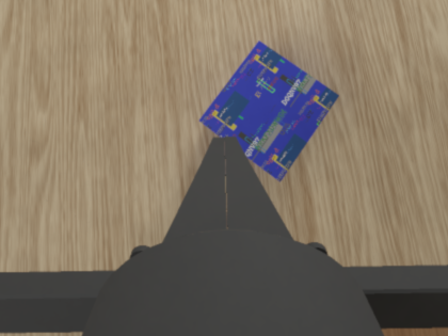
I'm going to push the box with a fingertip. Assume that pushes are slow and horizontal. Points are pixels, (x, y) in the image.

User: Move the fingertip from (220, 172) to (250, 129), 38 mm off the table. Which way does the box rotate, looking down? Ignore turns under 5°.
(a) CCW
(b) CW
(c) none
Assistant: c
